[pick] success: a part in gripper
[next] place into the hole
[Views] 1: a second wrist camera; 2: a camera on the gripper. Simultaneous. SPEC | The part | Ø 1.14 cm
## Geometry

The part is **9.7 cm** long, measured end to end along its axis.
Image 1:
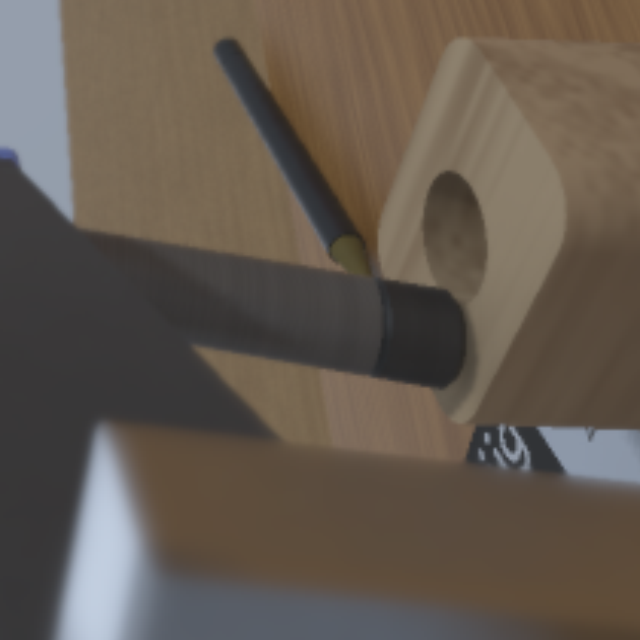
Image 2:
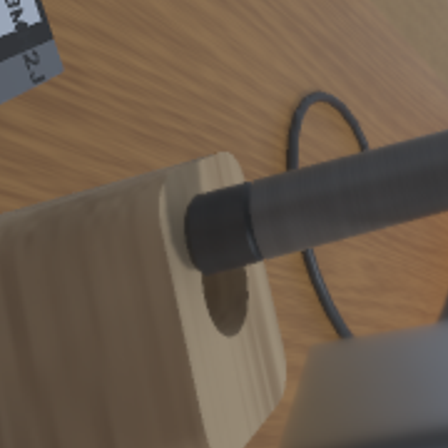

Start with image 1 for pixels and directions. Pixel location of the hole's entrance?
(453,237)

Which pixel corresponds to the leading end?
(450,339)

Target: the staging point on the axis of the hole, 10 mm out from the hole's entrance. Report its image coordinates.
(369,234)

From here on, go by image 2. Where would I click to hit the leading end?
(195,236)

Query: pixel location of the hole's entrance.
(225,282)

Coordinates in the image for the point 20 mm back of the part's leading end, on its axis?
(331,200)

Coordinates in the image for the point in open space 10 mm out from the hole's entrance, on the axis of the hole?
(287,265)

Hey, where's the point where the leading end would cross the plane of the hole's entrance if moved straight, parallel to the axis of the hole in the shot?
(190,238)

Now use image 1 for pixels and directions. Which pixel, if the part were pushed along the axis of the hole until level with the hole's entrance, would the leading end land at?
(457,340)

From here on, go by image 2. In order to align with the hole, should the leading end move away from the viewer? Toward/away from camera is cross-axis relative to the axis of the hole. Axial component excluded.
Yes

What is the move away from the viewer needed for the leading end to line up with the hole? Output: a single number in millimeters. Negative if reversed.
9.2

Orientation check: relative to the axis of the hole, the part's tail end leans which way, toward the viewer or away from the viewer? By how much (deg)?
Away, 8.7°

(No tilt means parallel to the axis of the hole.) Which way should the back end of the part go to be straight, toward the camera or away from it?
Toward the camera, by 8.7°.
